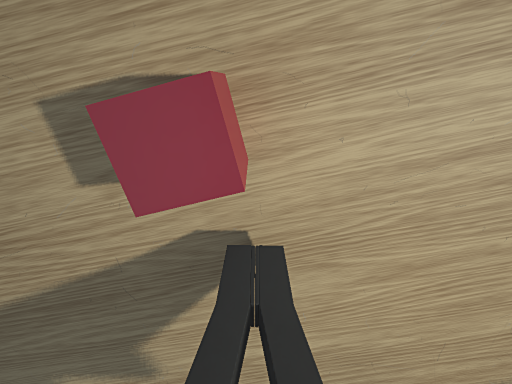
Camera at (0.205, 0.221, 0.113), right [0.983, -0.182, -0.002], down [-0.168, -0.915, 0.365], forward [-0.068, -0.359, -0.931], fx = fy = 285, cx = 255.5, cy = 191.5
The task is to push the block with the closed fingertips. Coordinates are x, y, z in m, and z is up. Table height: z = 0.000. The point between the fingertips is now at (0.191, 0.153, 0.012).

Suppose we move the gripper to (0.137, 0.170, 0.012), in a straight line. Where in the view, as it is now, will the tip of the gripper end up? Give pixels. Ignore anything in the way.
(117, 245)

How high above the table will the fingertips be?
0.012 m

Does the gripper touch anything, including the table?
No
